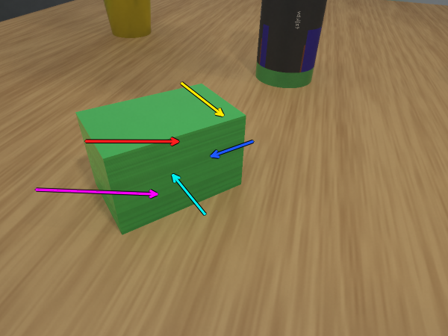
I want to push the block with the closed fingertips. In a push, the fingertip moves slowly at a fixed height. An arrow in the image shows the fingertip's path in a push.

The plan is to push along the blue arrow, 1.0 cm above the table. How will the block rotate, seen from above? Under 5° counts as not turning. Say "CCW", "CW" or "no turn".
no turn
